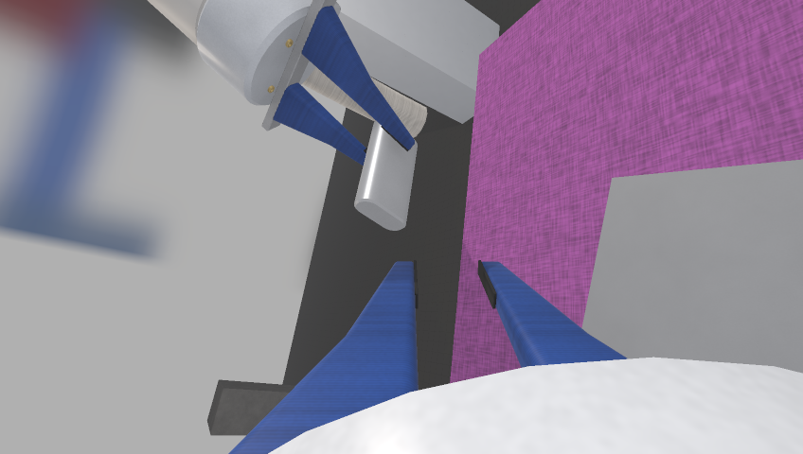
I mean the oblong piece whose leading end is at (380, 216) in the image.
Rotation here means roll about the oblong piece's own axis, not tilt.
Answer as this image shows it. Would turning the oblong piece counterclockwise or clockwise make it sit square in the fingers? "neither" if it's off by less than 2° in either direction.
Counterclockwise

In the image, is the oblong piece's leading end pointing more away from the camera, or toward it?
Toward

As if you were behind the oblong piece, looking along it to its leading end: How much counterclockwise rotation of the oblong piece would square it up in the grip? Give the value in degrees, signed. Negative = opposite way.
-16
